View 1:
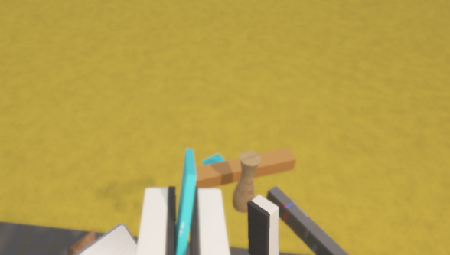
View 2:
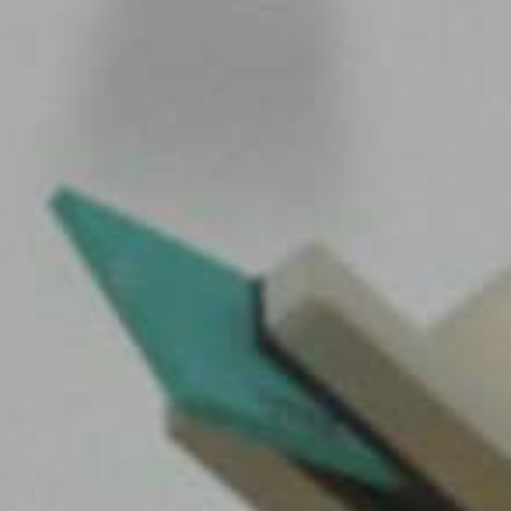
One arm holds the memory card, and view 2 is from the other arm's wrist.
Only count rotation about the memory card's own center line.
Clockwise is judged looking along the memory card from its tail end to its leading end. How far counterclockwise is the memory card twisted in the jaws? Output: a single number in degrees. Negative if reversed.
-7.1

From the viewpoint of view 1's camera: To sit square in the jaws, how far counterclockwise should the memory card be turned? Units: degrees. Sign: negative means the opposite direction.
7.1

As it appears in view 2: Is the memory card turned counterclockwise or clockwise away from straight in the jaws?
Counterclockwise

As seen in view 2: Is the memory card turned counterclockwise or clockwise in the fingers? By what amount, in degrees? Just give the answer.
7.1° counterclockwise
